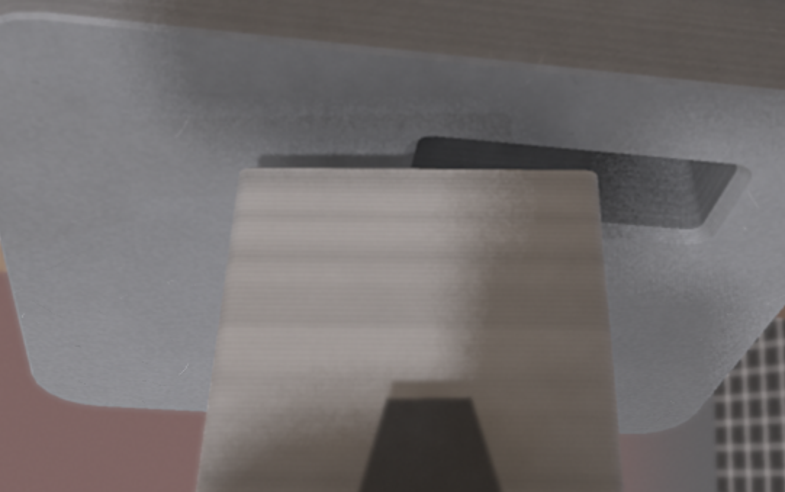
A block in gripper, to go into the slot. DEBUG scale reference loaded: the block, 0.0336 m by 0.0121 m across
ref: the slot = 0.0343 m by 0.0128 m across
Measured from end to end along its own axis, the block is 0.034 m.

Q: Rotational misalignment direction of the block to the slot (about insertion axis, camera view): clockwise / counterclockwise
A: counterclockwise

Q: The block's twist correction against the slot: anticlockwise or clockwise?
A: The twist correction is clockwise.

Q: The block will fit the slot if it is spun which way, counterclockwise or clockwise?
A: clockwise

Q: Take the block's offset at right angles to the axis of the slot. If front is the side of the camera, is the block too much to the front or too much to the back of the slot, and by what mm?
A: Too much to the front, 9 mm.

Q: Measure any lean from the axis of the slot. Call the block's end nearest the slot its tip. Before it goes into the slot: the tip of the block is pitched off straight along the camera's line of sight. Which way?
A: Toward the lens

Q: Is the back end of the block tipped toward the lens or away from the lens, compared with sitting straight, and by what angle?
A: Away from the lens, 3°

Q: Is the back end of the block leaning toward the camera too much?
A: No

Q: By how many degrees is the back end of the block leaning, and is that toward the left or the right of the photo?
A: 2°, toward the left.

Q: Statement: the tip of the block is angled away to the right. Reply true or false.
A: true

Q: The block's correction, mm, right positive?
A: 15 mm

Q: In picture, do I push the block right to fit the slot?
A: Yes
